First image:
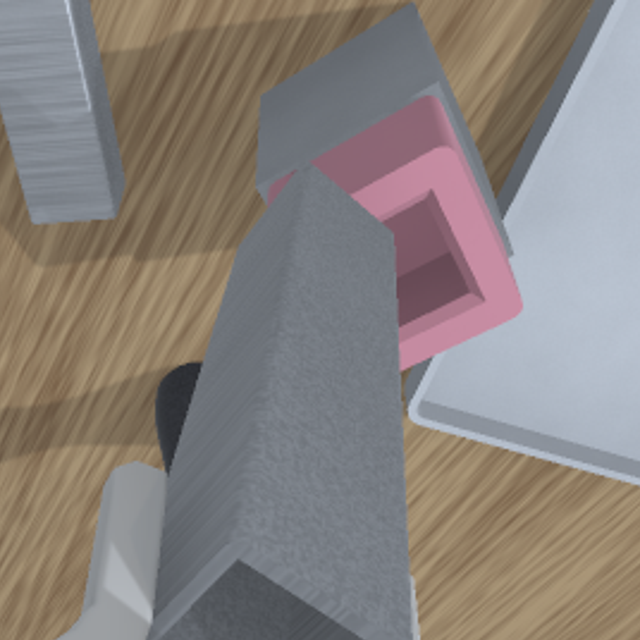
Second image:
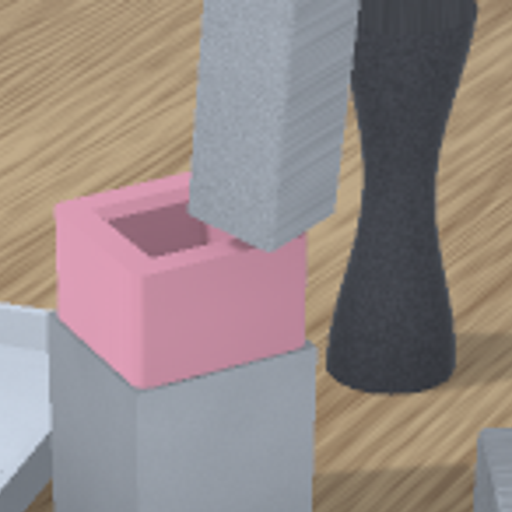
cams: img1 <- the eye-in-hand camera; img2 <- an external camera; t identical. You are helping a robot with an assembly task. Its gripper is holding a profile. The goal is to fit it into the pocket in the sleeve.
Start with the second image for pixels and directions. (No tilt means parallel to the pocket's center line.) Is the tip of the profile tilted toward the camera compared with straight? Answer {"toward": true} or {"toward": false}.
{"toward": false}
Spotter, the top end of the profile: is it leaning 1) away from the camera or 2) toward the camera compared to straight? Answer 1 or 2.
2
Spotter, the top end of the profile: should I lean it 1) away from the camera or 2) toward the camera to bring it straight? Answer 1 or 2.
1
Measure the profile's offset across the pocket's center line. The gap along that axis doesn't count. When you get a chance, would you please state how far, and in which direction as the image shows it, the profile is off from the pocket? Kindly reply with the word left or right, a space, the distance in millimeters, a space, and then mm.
right 15.2 mm
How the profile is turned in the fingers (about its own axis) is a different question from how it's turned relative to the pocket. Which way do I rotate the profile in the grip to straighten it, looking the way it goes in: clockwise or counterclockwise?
counterclockwise
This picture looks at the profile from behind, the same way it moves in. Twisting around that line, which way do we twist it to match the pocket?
Clockwise.
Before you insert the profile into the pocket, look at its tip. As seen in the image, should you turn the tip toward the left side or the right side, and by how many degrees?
The right side, 4 degrees
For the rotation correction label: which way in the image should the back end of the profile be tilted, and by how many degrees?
Left, 4°
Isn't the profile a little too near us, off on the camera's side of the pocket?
Yes
